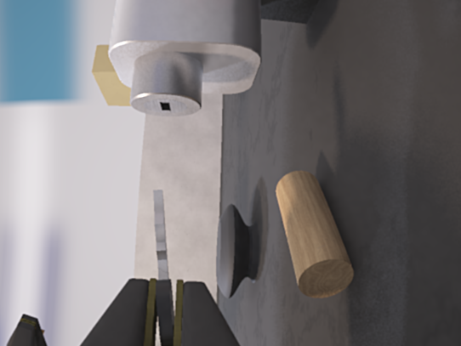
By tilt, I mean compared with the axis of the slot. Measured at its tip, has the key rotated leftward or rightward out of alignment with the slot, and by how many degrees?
Leftward, 6°

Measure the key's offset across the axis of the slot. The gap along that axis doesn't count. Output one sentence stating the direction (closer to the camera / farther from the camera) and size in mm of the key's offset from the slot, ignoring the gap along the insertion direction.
The key is 6.8 mm closer to the camera.

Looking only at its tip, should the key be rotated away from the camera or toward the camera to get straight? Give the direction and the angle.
Toward the camera, 8°

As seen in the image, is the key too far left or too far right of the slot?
Too far left

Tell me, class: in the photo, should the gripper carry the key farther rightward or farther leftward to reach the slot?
It should carry it farther rightward.

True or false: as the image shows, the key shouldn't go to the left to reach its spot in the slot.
True
